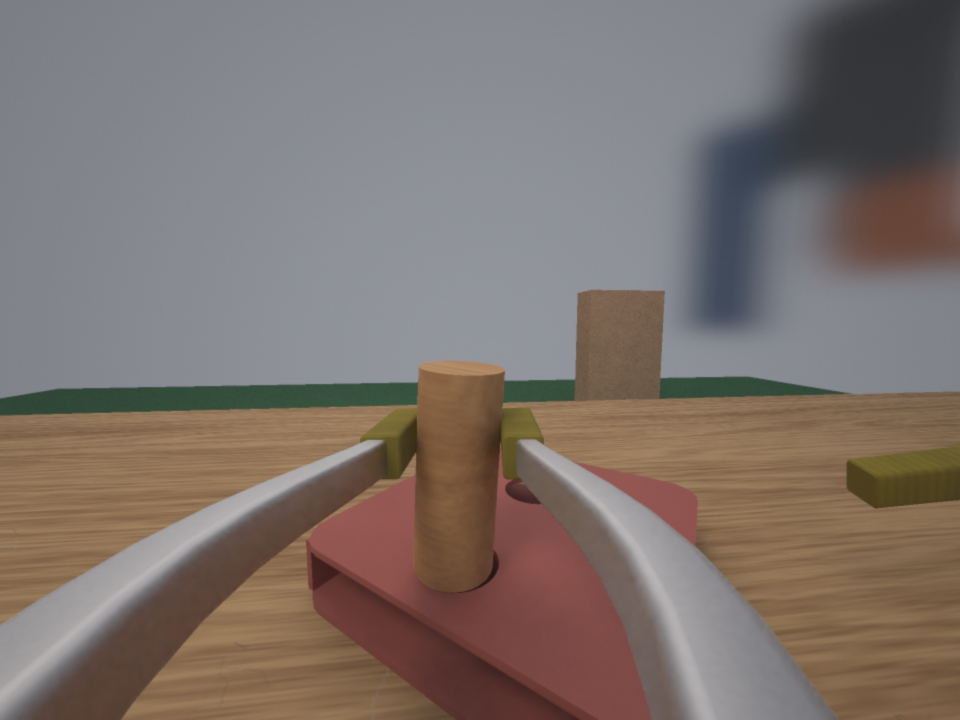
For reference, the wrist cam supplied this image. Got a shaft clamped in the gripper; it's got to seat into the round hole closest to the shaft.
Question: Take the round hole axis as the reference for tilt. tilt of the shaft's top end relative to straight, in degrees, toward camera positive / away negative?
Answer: +2.7°
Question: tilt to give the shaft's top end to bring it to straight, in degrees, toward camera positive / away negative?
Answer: -2.7°
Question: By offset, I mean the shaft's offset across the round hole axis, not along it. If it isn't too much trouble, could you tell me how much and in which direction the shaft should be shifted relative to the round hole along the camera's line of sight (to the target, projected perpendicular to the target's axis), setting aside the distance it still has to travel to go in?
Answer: 1.0 mm away from the camera
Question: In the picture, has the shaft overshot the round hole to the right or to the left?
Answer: It has overshot to the left.
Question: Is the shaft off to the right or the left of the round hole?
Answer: It's off to the left.
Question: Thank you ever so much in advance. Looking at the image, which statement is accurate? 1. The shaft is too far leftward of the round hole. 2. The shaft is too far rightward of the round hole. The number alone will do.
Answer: 1
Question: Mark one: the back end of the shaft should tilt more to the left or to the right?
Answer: left
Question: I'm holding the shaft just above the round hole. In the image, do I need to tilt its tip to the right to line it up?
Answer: Yes
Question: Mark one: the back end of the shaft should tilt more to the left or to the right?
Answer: left
